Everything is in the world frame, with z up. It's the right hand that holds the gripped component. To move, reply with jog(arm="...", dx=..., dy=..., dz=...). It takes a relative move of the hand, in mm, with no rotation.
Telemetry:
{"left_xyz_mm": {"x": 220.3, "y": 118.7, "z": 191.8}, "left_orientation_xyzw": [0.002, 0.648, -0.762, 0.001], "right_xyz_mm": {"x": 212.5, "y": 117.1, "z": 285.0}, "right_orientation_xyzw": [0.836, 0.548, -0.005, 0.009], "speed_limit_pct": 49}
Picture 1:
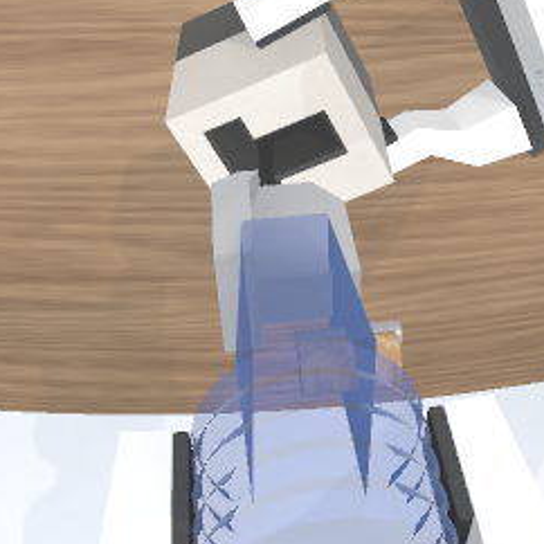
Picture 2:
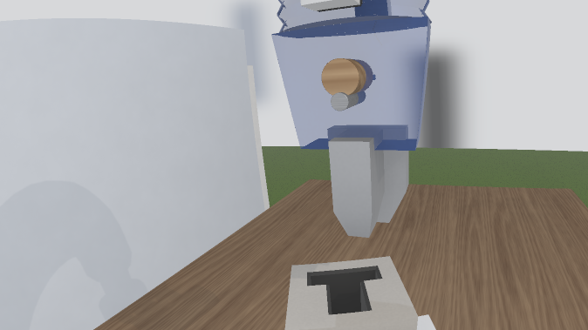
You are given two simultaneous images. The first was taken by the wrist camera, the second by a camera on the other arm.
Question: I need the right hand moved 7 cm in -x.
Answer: jog(arm="right", dx=-70.0, dy=0.0, dz=0.0)
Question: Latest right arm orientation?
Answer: [0.836, 0.548, -0.005, 0.009]
